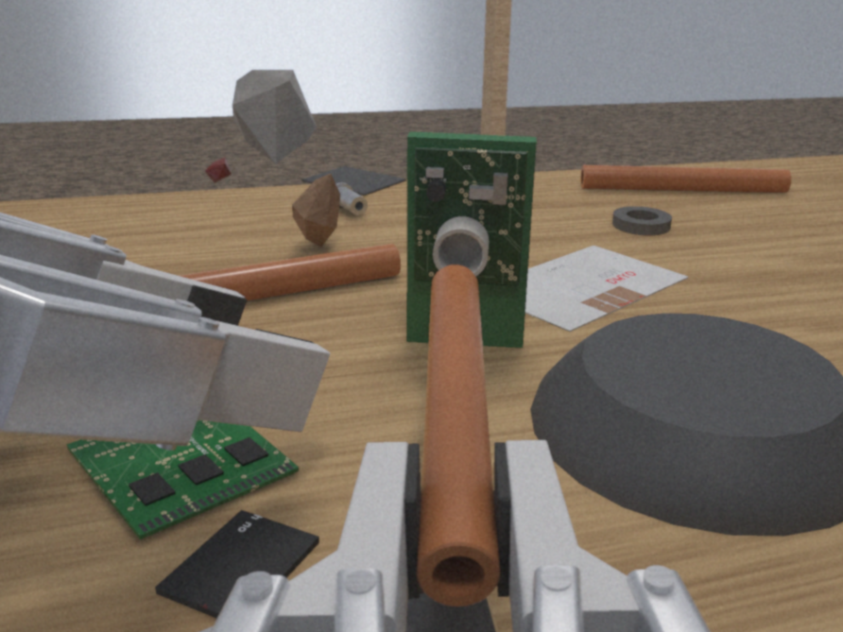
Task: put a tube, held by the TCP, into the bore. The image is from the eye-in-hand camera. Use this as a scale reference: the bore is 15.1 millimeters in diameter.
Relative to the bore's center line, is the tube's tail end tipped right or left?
right
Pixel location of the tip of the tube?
[454, 286]
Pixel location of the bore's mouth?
[460, 255]
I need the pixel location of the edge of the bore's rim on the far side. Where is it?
[456, 275]
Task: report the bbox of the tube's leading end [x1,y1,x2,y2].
[431, 265, 477, 307]
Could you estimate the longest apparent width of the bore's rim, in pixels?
44 px
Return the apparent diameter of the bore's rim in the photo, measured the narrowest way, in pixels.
41 px
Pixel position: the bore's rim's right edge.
[482, 258]
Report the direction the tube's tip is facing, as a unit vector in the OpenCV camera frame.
[-0.01, -0.41, 0.91]
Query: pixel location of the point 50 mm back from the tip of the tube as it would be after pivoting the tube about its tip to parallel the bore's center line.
[441, 361]
